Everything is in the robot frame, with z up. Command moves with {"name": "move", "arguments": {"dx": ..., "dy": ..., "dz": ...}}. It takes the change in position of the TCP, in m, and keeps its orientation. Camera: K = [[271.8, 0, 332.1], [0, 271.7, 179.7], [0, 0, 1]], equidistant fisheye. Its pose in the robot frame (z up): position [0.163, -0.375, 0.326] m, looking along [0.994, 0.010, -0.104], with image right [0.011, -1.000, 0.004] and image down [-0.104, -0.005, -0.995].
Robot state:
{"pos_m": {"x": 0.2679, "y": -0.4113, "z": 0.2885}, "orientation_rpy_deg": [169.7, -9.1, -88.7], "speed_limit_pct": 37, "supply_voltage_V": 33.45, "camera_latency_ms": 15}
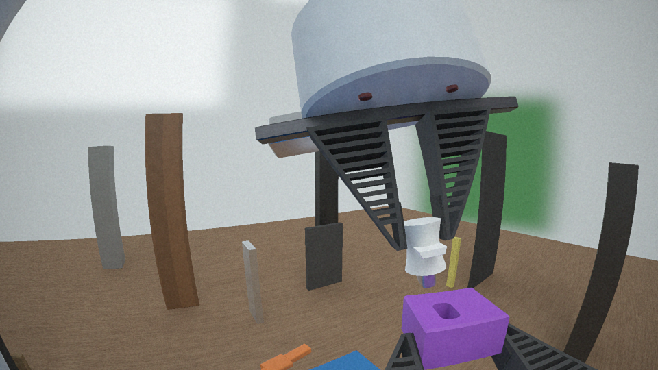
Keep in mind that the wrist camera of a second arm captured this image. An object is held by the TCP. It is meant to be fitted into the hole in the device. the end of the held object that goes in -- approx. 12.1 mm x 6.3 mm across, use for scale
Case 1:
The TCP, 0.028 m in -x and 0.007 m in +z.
{"name": "move", "arguments": {"dx": -0.0280, "dy": 0.0000, "dz": 0.0070}}
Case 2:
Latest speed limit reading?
37%
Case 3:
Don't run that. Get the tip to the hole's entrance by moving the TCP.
{"name": "move", "arguments": {"dx": -0.0246, "dy": 0.0009, "dz": 0.0017}}
